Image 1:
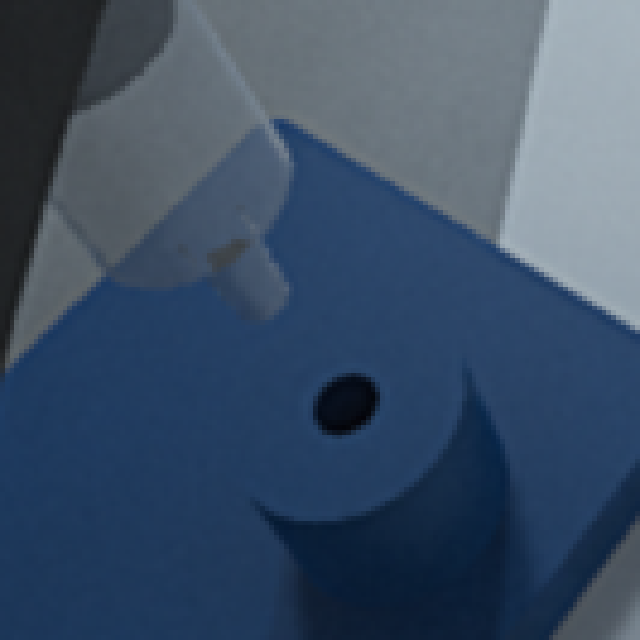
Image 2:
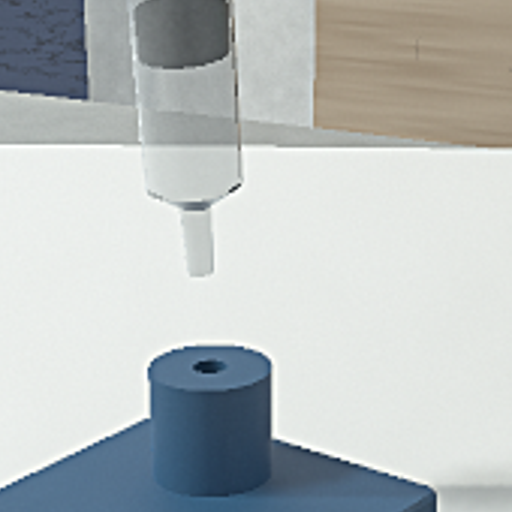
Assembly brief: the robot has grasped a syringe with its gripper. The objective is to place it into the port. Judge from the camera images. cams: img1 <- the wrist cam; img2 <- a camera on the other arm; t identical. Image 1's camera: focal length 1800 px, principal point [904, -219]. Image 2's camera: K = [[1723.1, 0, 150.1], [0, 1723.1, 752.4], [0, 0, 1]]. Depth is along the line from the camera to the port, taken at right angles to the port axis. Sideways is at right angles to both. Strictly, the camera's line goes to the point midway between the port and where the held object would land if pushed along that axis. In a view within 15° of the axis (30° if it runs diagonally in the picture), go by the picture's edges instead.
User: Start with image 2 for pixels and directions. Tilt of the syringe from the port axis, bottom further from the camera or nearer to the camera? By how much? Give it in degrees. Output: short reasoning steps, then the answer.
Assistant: If it were straight, the syringe would be seen about 72° from end-on
It's seen about 67° from end-on
Its tail end leans 72 - 67 = 5° nearer to the camera, so its bottom points further from the camera
Answer: Further, 5 degrees
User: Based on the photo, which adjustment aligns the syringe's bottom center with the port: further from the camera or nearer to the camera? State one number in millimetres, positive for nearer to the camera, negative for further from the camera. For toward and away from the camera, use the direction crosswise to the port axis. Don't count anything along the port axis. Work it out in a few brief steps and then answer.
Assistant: Image 2: bottom at [200, 271], port at [210, 366]
Image 1: bottom at [262, 300], port at [346, 404]
Let g be the gap along the axis, d the offset away from image 2's camera, and s the offset to the right in image 2
s ≈ -1.0 mm
In image 2 it looks 13.1 mm out along the axis: 0.93 g + 0.36 d = 13.1
In image 1 it looks -1.3 mm across the axis (right is positive): 0.87 d - 0.49 s = -1.3
Solving: g = 14.9 mm, d = -2.1 mm
Answer: -2.1
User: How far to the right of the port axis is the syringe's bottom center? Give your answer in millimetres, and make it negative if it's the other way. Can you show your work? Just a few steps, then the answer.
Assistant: Bottom at [200, 271], port at [210, 366]
Gap along the axis ≈ 14.9 mm
Pushed straight in, it lands at [203, 372]
Its miss has a component of 7.1 px to the left
Scale that way ≈ 6.84 px/mm
Offset = 7.1 / 6.84 = 1.0 mm
Answer: -1.0
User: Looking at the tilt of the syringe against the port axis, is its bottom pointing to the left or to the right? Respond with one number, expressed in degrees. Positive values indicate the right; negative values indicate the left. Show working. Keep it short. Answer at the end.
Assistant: Bottom at [200, 271]
30 mm back along its center line: [184, 51]
If it were straight, that would be at [195, 46]
The difference has a component of 11.0 px to the left
At about 7.66 px/mm, that's 11.0 / 7.66 = 1.4 mm
Its tail end leans asin(1.4 / 30) = 3° that way, so its bottom points to the right
Answer: 3
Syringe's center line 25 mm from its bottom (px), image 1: [110, 88]
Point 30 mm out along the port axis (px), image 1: [222, 193]
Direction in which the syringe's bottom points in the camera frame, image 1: [0.14, 0.73, 0.67]
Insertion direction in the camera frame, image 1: [0.05, 0.71, 0.70]
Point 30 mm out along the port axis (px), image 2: [205, 157]
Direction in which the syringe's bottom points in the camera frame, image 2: [0.09, 0.78, 0.62]
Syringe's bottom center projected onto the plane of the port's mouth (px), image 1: [320, 396]
